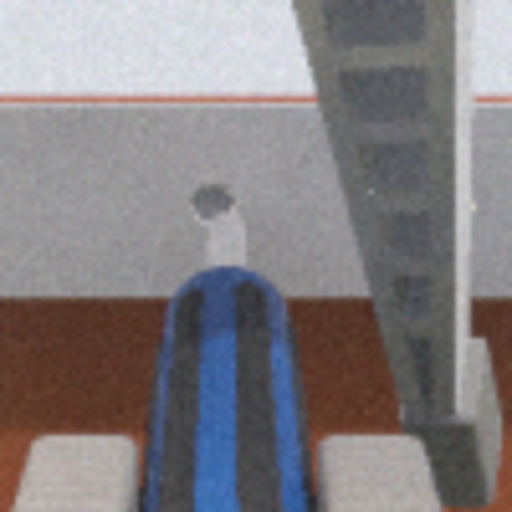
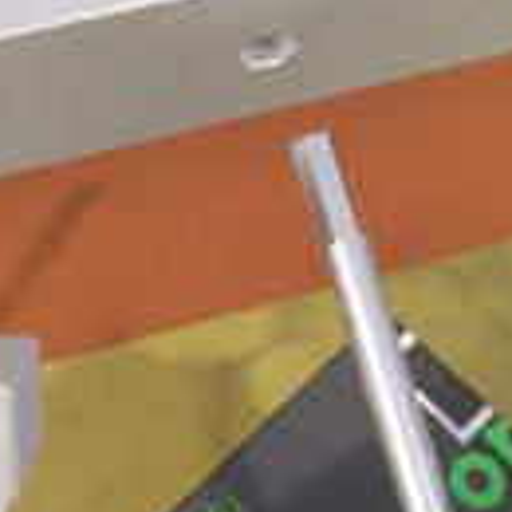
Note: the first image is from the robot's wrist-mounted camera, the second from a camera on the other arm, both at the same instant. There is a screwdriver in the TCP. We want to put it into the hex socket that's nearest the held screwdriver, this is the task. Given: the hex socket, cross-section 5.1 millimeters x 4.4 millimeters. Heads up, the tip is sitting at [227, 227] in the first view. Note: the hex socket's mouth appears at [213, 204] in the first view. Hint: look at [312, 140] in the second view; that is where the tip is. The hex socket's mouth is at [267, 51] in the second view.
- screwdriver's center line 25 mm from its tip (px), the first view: [227, 283]
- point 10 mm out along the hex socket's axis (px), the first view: [212, 209]
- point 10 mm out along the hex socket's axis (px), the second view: [299, 146]
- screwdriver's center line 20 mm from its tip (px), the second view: [378, 353]
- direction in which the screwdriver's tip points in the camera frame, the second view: [-0.28, -0.93, 0.24]
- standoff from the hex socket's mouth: 0.0087 m
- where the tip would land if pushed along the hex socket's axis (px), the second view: [284, 59]
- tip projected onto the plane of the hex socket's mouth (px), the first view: [227, 222]
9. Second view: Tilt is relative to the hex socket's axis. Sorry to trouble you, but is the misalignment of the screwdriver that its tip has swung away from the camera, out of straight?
No
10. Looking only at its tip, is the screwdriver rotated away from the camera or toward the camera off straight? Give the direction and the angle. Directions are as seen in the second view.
Toward the camera, 9.3°
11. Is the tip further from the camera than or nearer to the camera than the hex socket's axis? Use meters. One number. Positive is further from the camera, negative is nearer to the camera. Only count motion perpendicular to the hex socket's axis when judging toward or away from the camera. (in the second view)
0.0025
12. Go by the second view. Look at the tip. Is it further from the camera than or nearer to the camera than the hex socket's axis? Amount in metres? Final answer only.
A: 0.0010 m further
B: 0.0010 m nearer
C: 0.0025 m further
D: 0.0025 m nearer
C
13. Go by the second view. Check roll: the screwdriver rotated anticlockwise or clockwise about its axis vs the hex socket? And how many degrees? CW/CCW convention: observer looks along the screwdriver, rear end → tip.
Hard to tell from this view: probably between 28.0 degrees clockwise and 7.0 degrees anticlockwise. I'd look again from closer, or from another side.
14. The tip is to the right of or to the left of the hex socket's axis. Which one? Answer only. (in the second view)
right
